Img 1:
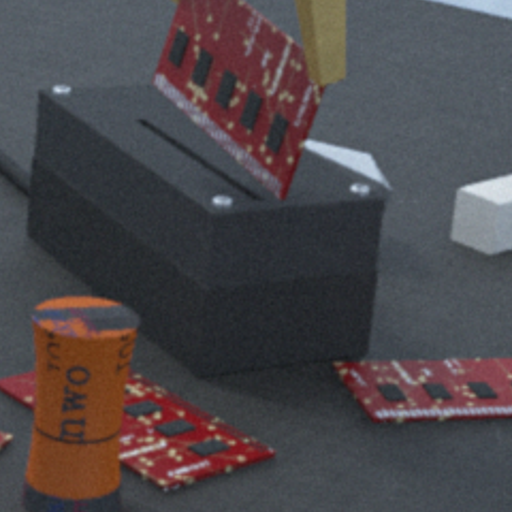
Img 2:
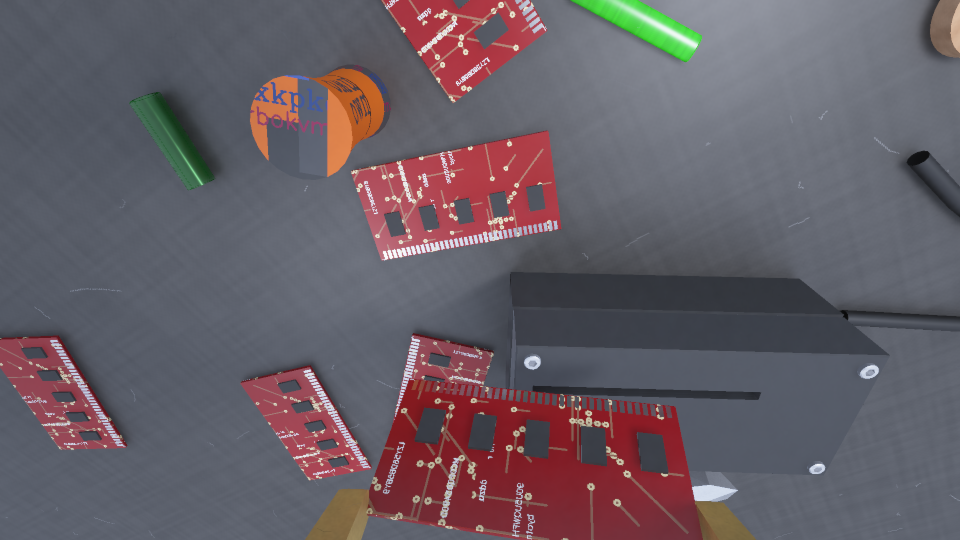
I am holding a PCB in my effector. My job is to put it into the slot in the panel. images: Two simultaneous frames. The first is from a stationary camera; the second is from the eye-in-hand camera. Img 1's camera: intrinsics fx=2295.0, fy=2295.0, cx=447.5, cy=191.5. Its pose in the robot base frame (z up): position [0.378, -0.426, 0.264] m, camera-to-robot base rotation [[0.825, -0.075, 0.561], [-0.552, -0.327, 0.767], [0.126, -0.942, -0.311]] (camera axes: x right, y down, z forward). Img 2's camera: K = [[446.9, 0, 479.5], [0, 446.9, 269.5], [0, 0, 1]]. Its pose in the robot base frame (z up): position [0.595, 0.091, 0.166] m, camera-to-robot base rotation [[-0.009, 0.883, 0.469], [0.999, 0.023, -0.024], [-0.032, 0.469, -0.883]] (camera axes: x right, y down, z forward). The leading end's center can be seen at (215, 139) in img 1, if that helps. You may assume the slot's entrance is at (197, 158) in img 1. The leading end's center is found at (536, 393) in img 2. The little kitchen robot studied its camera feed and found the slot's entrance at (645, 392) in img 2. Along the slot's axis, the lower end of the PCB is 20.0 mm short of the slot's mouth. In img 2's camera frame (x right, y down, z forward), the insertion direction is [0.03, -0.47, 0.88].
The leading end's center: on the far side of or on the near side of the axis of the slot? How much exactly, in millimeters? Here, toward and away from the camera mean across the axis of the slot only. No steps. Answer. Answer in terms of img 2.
29.1 mm to the near side
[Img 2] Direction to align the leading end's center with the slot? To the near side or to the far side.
far side
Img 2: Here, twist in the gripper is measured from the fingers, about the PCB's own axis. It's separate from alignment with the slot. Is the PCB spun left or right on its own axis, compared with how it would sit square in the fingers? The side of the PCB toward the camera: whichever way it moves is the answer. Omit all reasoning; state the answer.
left
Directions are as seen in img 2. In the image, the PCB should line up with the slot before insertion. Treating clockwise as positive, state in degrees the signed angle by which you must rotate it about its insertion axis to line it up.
+2.3°
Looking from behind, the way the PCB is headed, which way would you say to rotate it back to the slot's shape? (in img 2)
Clockwise.
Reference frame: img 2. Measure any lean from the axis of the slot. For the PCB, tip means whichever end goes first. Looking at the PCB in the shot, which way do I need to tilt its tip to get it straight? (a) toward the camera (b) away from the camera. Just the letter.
b
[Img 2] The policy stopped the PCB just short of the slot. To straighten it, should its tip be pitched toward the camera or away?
Its tip should be pitched away from the camera.
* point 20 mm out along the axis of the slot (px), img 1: (203, 94)
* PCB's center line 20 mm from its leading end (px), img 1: (238, 74)
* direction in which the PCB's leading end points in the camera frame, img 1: [-0.34, 0.89, 0.31]
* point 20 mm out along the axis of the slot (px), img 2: (665, 440)
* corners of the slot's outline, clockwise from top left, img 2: (532, 385), (761, 392), (758, 400), (532, 393)
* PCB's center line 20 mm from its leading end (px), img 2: (530, 459)
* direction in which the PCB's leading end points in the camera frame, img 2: [0.16, -0.61, 0.78]
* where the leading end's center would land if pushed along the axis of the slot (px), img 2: (531, 348)
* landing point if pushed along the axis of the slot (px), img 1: (209, 207)
